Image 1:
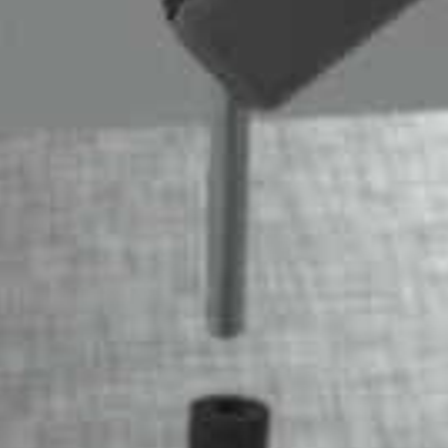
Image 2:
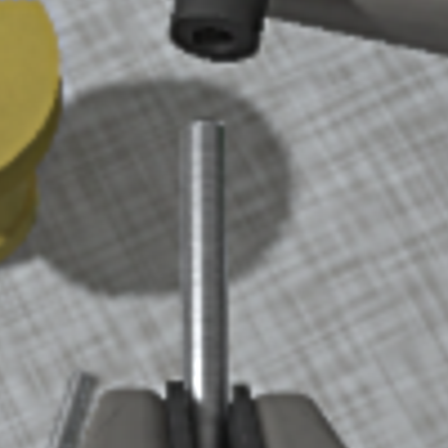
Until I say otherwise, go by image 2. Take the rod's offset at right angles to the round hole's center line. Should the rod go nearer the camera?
Yes
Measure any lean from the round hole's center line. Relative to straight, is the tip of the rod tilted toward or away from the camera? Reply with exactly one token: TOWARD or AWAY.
TOWARD
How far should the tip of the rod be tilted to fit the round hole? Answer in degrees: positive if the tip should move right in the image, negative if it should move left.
+10°
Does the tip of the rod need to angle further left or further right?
Further right
